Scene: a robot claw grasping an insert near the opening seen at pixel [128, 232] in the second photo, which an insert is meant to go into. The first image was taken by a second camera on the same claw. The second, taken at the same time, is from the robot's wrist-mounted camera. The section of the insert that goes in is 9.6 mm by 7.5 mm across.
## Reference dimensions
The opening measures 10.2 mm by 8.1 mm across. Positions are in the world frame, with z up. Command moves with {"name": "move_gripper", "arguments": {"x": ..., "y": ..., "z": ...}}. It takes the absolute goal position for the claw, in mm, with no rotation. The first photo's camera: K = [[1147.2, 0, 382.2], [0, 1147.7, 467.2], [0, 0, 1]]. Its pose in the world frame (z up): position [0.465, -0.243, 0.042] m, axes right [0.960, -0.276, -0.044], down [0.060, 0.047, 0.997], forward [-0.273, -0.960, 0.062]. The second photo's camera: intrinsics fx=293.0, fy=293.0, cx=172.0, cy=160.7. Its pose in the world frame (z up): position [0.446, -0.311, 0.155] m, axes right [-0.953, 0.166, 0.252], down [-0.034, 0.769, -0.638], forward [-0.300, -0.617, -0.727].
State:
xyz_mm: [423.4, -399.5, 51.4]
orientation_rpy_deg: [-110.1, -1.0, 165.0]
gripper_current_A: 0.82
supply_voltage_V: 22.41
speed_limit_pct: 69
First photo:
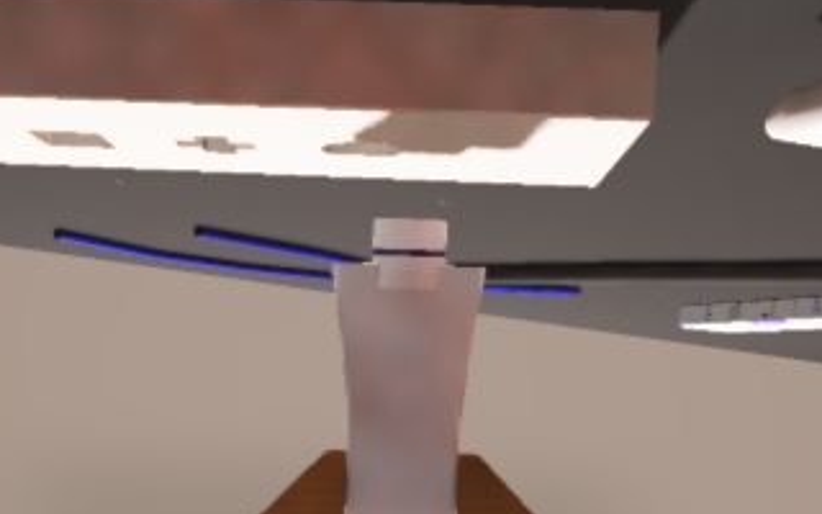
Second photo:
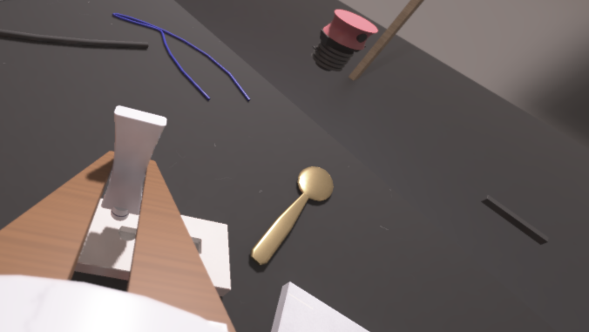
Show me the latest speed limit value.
69%
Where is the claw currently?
[423.4, -399.5, 51.4]
